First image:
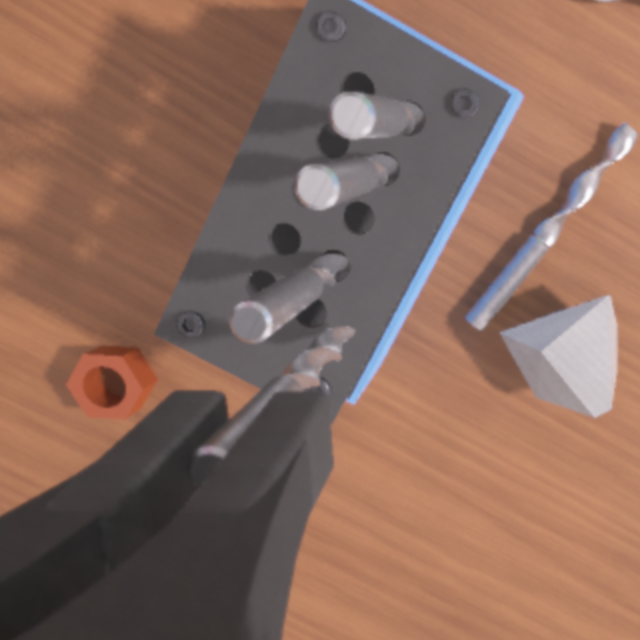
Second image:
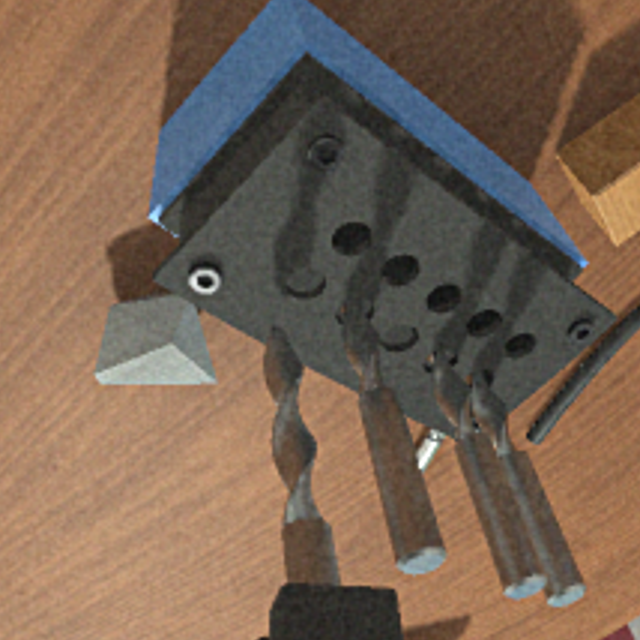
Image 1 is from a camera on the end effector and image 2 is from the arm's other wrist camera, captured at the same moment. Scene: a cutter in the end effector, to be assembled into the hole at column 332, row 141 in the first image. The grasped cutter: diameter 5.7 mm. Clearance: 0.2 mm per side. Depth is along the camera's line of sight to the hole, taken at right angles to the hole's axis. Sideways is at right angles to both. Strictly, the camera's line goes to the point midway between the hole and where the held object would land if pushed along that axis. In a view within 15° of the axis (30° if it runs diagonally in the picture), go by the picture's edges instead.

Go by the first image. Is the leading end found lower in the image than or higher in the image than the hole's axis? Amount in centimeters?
lower, 3.04 cm
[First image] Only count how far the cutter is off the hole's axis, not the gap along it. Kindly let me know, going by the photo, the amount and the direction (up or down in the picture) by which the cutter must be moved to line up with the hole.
Up, 30.4 mm
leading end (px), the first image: (340, 335)
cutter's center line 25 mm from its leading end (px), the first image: (301, 377)
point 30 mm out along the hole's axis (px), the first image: (279, 145)
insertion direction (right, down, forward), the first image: [0.01, -0.23, 0.97]
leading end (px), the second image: (279, 339)
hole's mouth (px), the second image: (484, 323)
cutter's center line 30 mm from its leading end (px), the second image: (303, 507)
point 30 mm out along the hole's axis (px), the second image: (549, 462)
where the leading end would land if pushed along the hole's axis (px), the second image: (276, 315)
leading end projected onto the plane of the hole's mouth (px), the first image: (347, 328)
